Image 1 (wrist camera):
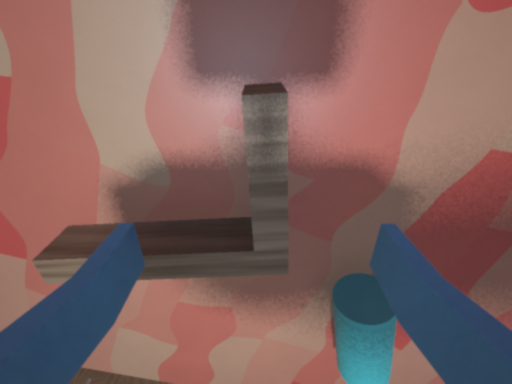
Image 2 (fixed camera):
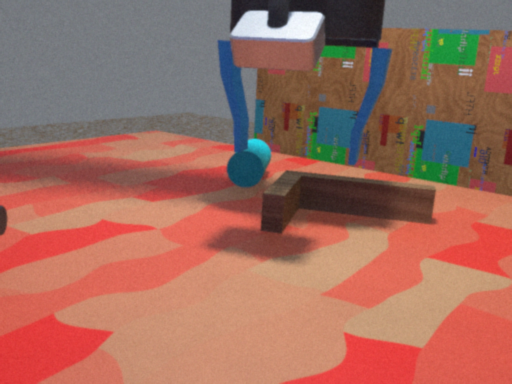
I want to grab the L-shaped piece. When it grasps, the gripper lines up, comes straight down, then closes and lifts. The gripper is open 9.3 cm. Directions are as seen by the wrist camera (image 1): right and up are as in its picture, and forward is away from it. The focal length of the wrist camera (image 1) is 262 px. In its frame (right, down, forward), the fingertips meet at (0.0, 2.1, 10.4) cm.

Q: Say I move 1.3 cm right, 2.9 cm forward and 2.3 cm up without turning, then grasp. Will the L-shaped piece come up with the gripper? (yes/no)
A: yes
